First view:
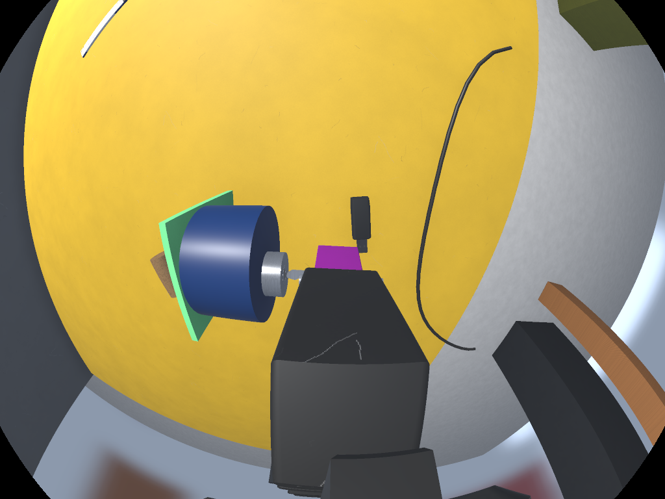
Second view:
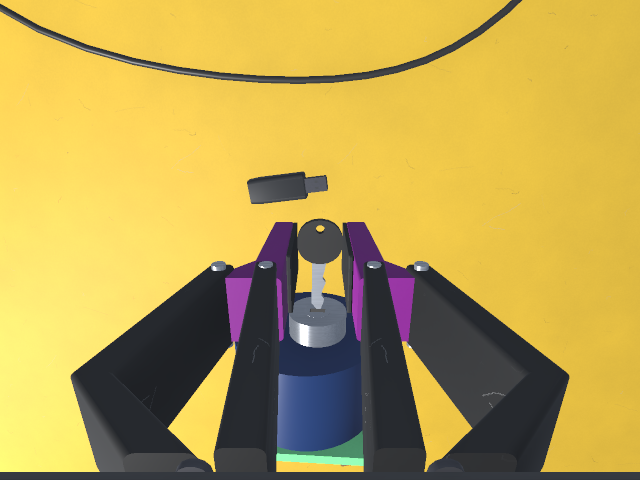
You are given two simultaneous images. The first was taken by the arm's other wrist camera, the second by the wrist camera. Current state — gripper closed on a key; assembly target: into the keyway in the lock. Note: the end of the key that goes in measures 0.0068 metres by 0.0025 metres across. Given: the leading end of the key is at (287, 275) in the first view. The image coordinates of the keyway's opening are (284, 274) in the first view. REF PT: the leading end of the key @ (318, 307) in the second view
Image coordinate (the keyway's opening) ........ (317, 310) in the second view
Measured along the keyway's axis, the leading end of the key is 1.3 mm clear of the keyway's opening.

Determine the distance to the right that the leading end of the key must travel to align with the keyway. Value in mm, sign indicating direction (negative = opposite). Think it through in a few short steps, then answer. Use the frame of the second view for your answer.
Leading end at (318, 307), keyway at (317, 310)
Gap along the axis ≈ 1.3 mm
Pushed straight in, it lands at (318, 309)
Its miss has a component of 0.9 px to the right
Scale that way ≈ 2.05 px/mm
Offset = 0.9 / 2.05 = 0.4 mm
=> -0.4

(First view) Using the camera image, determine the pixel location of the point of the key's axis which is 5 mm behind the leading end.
(295, 275)

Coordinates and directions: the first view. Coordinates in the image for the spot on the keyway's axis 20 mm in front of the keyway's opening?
(316, 276)

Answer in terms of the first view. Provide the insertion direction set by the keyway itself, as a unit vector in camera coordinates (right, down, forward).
[-1.00, -0.05, -0.02]

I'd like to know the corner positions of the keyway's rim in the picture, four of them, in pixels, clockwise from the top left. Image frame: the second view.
(310, 308), (325, 309), (325, 312), (309, 311)

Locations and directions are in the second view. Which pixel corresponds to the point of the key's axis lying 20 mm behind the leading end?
(319, 269)

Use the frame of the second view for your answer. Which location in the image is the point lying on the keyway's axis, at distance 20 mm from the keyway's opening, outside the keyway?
(317, 273)

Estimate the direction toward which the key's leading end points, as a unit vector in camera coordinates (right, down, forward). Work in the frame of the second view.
[-0.02, 0.95, 0.32]

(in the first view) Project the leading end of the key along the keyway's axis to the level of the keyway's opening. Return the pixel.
(285, 274)
